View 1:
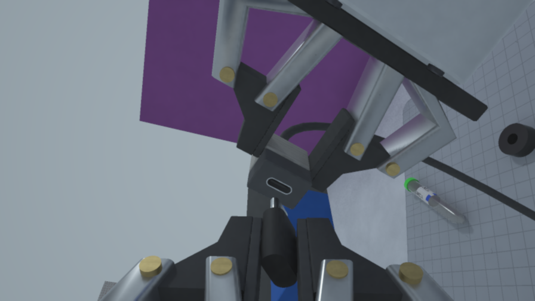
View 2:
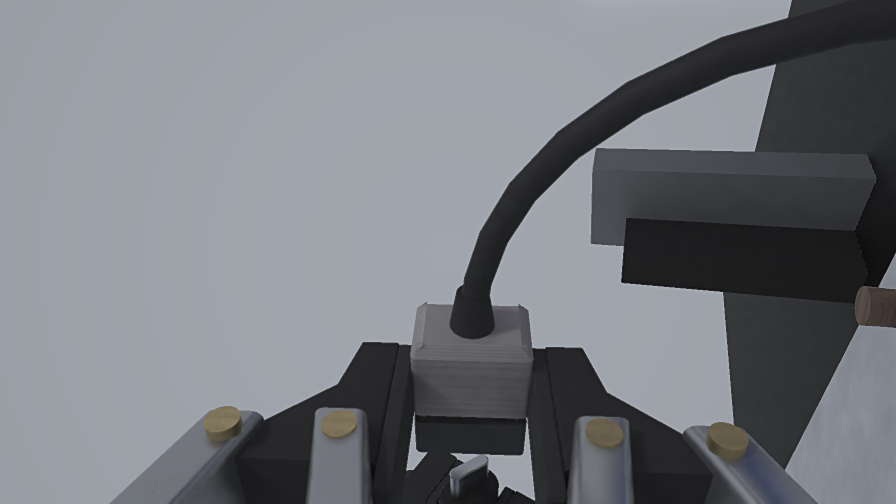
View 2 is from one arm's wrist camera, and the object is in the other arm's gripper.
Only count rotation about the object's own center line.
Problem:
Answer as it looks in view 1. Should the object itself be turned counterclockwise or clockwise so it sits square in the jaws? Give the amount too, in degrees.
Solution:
clockwise, 25.7 degrees

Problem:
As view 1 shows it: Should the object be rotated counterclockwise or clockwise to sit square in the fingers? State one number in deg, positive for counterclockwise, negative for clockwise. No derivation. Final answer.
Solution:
-25.7

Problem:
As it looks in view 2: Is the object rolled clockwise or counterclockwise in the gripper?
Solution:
clockwise
